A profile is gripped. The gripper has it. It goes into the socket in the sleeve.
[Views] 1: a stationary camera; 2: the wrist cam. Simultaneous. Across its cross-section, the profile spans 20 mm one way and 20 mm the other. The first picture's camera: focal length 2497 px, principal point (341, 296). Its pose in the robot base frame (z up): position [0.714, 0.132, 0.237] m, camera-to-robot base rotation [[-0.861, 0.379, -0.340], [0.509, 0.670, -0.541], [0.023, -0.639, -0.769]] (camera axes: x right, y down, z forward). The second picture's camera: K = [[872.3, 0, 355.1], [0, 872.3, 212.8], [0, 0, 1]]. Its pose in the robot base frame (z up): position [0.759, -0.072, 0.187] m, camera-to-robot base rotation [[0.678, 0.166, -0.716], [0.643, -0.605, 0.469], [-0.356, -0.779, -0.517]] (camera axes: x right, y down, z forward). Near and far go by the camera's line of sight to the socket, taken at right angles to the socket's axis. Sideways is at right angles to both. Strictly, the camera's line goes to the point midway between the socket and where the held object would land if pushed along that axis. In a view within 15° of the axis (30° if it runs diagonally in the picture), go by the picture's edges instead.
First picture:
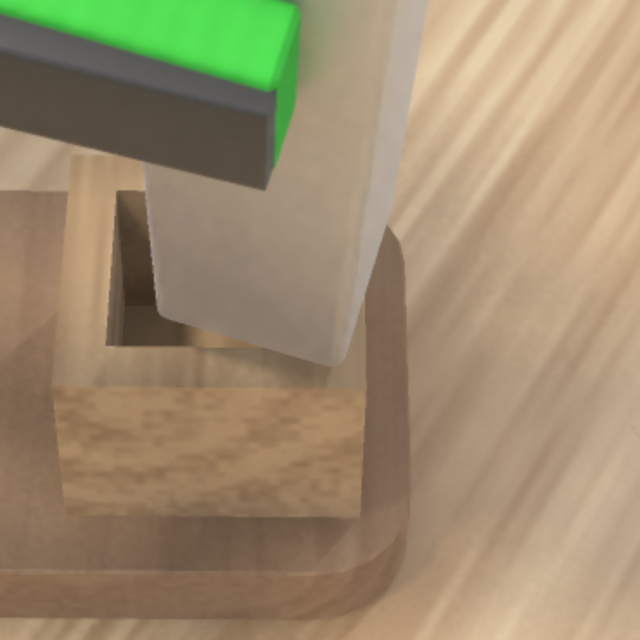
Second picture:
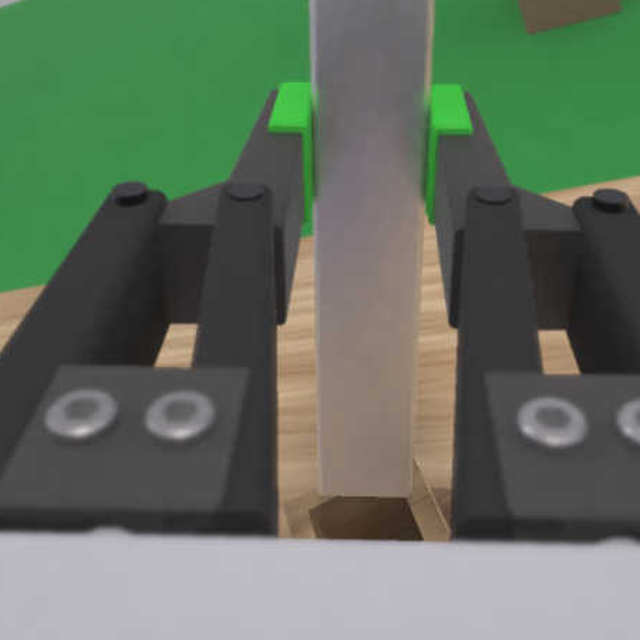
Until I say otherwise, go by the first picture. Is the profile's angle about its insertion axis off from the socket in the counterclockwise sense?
No.
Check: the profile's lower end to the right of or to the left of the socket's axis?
Right
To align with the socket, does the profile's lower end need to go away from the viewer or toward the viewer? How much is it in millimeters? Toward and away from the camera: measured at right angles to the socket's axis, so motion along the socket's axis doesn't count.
Away, 6.4 mm
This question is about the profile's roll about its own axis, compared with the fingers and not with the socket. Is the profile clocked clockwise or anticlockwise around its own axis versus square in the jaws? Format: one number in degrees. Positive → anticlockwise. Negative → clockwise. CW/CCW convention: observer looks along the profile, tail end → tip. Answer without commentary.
0
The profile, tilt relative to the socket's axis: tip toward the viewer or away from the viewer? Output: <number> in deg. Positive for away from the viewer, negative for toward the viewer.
+22
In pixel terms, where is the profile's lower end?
(275, 253)
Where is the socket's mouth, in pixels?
(213, 267)
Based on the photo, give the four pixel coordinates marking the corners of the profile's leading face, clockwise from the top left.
(211, 139), (396, 193), (341, 370), (153, 314)
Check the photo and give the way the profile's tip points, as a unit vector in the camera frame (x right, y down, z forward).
[-0.04, 0.30, 0.95]
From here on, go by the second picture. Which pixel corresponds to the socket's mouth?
(363, 524)
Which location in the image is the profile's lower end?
(365, 463)
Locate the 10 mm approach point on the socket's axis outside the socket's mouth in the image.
(347, 497)
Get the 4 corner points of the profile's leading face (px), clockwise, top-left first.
(322, 432), (408, 433), (412, 497), (317, 495)
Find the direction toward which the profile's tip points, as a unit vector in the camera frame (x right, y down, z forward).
[-0.01, 0.89, 0.45]
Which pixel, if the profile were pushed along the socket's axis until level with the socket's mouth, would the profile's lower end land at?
(380, 490)
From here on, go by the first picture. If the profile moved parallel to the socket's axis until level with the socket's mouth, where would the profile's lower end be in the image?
(275, 312)
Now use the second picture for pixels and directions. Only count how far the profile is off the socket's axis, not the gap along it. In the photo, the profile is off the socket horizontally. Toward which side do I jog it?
The left side
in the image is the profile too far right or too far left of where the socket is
too far right
